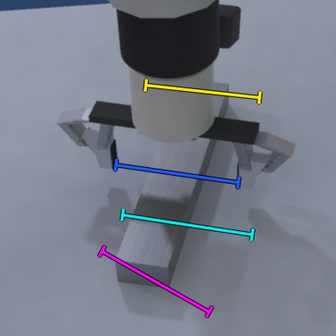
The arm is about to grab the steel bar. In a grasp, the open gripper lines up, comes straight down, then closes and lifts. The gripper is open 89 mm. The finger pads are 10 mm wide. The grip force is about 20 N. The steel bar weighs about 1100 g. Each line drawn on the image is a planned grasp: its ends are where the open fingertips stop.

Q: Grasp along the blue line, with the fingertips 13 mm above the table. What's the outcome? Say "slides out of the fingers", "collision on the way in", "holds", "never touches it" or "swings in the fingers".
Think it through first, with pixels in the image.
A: Open fingertips: (115, 164) and (238, 182)
Way in: clear.
The fingers overlap it by 7 mm from their tips.
Width at the pads: 33 mm
Once gripped, the pads press on it head-on.
Weight: about 1100 g
Center of mass: (177, 174), 3 mm horizontally from the middle of where it's gripped
The pads can hold that.
Answer: holds
